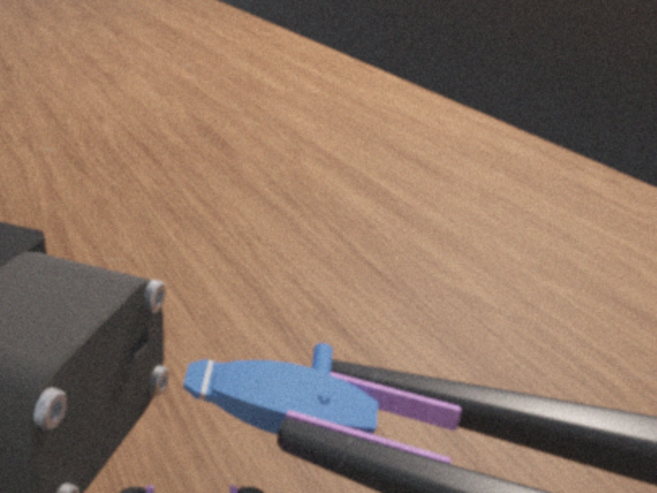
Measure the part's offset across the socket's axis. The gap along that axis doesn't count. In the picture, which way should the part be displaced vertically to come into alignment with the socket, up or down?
Up
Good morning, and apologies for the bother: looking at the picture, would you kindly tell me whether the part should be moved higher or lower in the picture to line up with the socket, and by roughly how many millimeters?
Higher, by 3.0 mm
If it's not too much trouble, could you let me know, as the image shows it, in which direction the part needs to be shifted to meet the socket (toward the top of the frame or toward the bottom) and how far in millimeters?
Toward the top of the frame, 3.0 mm
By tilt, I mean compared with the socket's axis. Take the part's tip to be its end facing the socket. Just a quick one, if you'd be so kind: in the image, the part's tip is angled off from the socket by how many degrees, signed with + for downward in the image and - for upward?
+2°
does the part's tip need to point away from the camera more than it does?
yes
